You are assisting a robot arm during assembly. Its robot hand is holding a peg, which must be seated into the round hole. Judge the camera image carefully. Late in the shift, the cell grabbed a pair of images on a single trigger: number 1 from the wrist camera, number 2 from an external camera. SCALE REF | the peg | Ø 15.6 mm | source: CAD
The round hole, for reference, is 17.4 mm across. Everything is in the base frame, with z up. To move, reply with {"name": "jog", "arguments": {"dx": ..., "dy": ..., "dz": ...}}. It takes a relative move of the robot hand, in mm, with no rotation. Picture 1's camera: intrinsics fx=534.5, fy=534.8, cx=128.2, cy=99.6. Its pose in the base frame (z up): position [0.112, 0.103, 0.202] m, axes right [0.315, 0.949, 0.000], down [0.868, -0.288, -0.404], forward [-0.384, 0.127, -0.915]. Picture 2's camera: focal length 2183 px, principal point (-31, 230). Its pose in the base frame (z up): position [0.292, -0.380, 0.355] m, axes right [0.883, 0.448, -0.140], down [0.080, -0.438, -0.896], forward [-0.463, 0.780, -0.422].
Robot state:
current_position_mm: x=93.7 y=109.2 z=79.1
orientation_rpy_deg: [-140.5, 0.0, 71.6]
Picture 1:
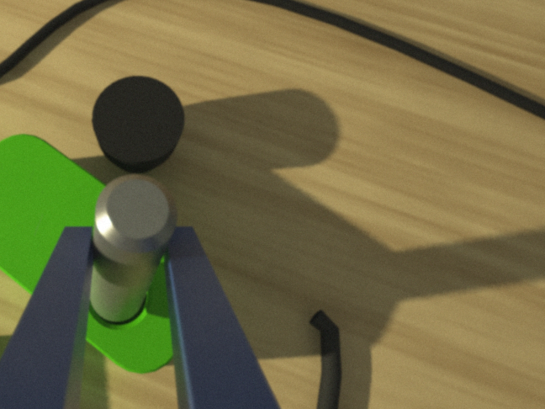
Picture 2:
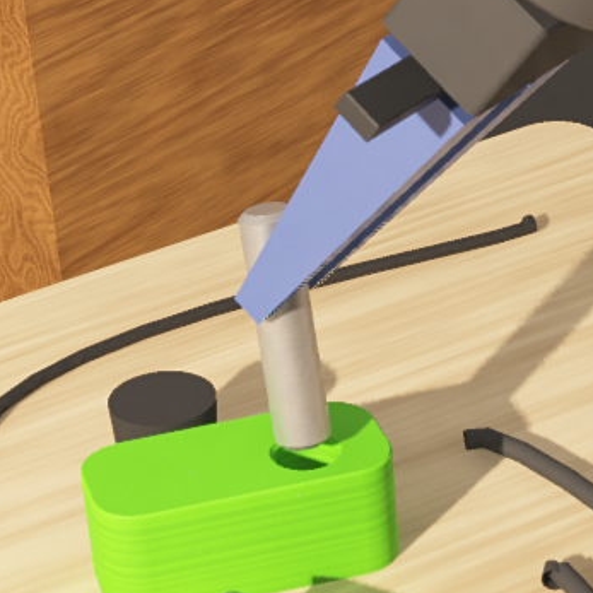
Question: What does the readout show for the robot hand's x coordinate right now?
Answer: 93.7 mm
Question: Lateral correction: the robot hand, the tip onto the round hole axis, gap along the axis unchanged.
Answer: {"name": "jog", "arguments": {"dx": -0.2, "dy": 0.8, "dz": 0.0}}
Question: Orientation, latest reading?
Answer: [-140.5, 0.0, 71.6]
